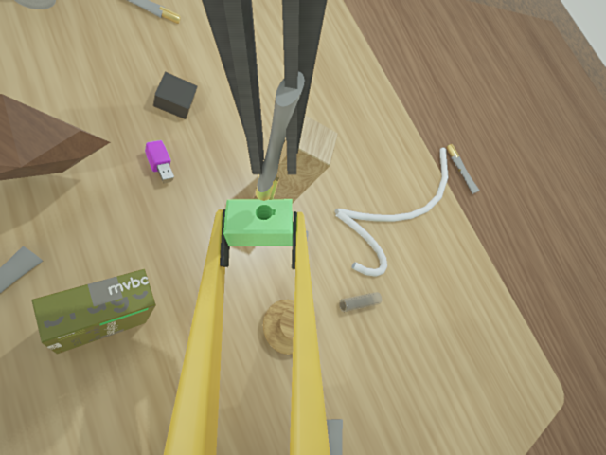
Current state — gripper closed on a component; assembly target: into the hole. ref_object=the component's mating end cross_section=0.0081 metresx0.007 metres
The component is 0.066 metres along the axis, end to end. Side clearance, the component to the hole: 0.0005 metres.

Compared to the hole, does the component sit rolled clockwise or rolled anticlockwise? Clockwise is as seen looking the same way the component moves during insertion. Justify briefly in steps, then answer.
Across its tip, its midline runs from (256, 192) to (269, 198)
Matched to the hole, that would run from (256, 194) to (269, 196)
So it's rolled about 23° clockwise
Final answer: Clockwise

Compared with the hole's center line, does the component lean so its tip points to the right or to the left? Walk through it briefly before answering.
Tip at (263, 195)
50 mm back along its center line: (281, 123)
If it were straight, that would be at (249, 115)
The difference has a component of 29.2 px to the right
At about 3.17 px/mm, that's 29.2 / 3.17 = 9.2 mm
Its tail end leans asin(9.2 / 50) = 11° that way, so its tip points to the left
Final answer: Left

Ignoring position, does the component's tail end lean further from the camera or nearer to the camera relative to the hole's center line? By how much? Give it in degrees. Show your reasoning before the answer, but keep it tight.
Tip at (263, 195)
50 mm back along its center line: (281, 123)
If it were straight, that would be at (249, 115)
The difference has a component of 10.8 px nearer to the camera
At about 2.46 px/mm, that's 10.8 / 2.46 = 4.4 mm
Its tail end leans asin(4.4 / 50) = 5° that way, so its tip points further from the camera
Final answer: Nearer, 5°

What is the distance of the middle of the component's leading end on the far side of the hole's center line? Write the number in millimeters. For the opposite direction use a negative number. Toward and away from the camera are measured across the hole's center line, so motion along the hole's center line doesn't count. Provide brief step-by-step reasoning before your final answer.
Tip at (263, 195), hole at (264, 212)
Gap along the axis ≈ 7.6 mm
Pushed straight in, it lands at (264, 203)
Its miss has a component of 8.4 px further from the camera
Scale that way ≈ 1.92 px/mm
Offset = 8.4 / 1.92 = 4.4 mm
Final answer: 4.4

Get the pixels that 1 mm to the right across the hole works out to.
2.2

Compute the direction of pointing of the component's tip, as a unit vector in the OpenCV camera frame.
[-0.19, 0.38, 0.91]

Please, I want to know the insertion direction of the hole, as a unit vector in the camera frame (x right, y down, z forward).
[0.01, 0.43, 0.90]
